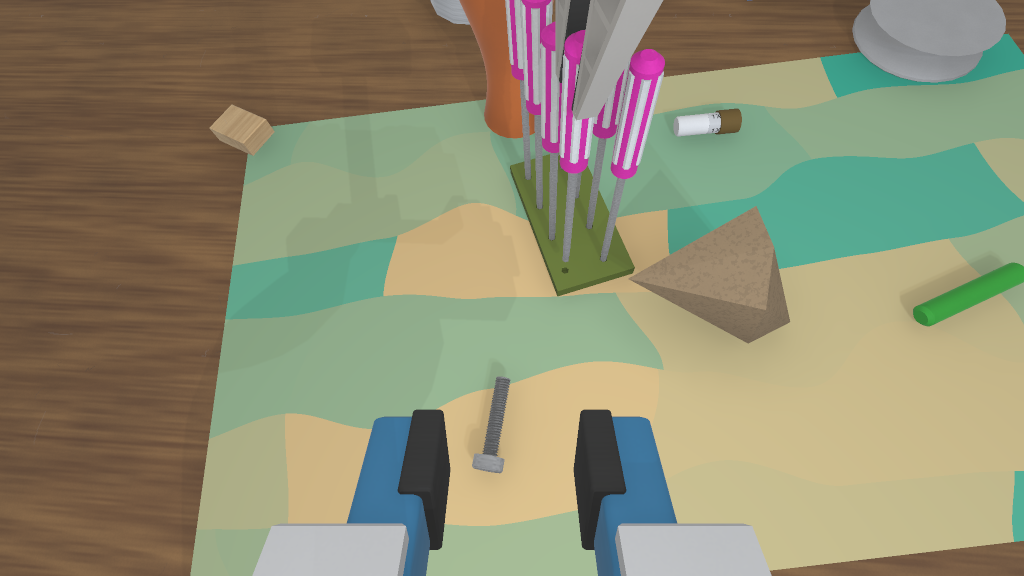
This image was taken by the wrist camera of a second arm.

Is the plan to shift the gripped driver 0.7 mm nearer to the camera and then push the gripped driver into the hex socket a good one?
Yes. It's already straight, so go ahead.
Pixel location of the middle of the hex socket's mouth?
(565,270)
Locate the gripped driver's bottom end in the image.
(565,259)
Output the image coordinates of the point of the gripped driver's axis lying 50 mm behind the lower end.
(569,211)
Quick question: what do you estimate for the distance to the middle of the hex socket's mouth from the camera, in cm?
29.1 cm
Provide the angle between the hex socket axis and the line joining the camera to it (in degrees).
26 deg
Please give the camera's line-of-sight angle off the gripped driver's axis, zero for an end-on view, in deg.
26 deg
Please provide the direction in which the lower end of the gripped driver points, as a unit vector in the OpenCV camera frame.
[0.06, 0.39, 0.92]
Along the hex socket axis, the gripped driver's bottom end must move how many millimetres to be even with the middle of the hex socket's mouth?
11.6 mm
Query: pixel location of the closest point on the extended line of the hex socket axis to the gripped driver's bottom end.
(565,260)
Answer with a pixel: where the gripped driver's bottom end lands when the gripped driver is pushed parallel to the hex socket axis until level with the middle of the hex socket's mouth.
(564,269)
